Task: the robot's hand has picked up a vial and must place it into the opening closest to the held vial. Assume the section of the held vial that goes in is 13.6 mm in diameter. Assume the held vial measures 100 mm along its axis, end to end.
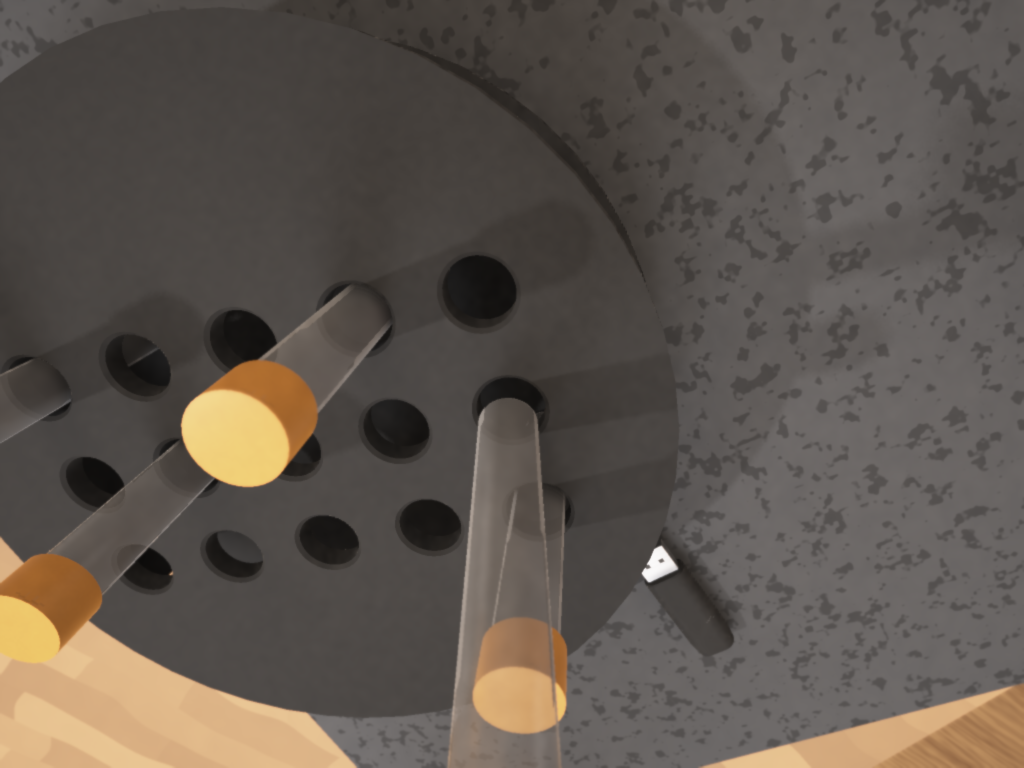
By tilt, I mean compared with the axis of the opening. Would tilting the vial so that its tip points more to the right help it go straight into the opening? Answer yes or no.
yes

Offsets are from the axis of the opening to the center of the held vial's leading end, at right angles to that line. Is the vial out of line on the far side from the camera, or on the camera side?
On the far side from the camera, 0.8 mm.

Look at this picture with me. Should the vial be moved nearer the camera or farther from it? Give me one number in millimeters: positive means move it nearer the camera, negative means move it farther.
+0.8 mm

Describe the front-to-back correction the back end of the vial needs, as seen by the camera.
Leaning toward the camera

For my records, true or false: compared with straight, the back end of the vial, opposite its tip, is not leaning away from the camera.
False

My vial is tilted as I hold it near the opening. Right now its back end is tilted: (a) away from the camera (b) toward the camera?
a
